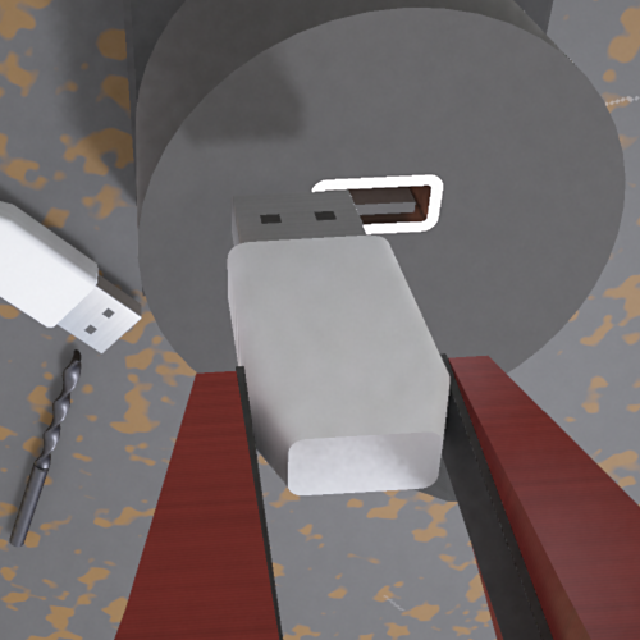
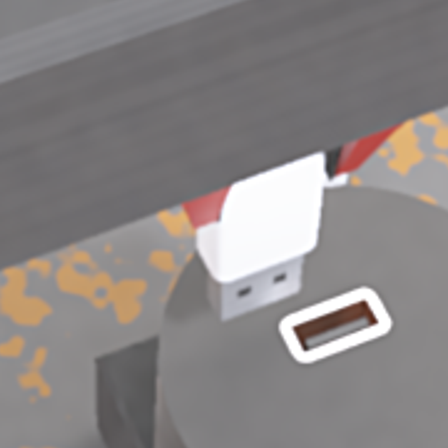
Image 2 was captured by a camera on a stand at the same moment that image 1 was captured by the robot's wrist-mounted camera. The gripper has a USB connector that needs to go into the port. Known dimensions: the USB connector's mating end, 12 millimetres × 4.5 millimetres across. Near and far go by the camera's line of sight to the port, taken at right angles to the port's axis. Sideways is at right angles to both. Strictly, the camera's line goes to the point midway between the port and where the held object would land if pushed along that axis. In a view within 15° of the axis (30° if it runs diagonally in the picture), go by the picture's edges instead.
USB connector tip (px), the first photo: x=289, y=211
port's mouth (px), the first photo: x=375, y=205
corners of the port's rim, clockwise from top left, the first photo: x=321, y=189, x=432, y=183, x=427, y=221, x=319, y=227
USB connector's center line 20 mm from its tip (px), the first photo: x=321, y=319
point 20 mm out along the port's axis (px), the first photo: x=419, y=312
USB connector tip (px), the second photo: x=253, y=294
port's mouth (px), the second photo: x=335, y=325
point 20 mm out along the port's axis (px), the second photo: x=351, y=255
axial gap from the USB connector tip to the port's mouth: 8.4 mm
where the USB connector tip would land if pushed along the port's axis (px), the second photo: x=249, y=323
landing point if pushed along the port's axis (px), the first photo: x=278, y=171
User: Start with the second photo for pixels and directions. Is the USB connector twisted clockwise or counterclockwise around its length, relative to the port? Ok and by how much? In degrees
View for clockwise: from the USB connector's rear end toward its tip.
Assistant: counterclockwise, 1 degree
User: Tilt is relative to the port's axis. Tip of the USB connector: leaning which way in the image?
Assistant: Right
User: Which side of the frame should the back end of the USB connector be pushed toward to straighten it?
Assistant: Right
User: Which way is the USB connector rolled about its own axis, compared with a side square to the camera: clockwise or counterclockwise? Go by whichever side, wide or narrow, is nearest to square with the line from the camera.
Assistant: counterclockwise
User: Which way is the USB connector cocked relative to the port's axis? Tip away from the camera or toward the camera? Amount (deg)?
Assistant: toward, 3 degrees
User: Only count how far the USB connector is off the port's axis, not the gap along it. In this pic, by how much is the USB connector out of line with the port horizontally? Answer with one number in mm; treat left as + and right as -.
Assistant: +12.0 mm
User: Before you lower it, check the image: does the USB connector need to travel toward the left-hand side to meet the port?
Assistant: No
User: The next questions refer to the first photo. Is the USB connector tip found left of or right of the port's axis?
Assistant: left
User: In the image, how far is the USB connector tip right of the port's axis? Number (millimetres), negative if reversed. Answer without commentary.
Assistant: -8.8
